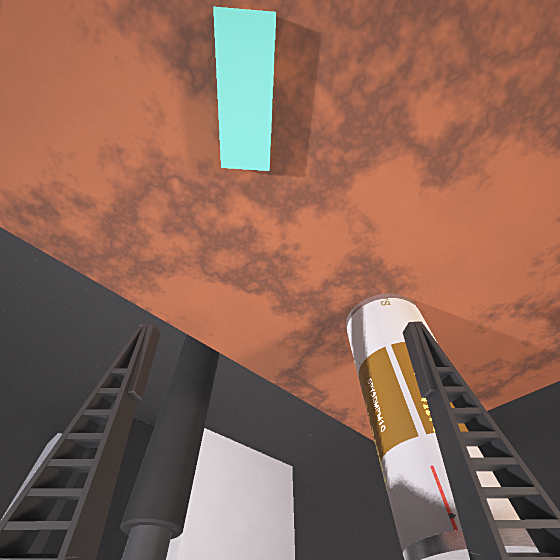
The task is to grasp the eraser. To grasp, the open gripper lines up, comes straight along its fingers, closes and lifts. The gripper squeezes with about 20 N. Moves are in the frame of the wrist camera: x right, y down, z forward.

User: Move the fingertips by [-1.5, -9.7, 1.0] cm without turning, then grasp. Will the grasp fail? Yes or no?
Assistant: No

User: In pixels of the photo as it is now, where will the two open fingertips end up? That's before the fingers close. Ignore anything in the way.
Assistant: [134, 110] and [363, 108]

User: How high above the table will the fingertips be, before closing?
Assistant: 0.8 cm

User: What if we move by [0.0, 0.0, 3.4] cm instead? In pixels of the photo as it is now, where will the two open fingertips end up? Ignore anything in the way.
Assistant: [183, 317] and [378, 316]

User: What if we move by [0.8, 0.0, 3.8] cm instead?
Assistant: [201, 316] and [391, 315]

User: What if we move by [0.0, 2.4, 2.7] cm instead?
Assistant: [179, 366] and [383, 365]

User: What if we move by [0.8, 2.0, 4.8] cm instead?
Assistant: [204, 350] and [384, 349]
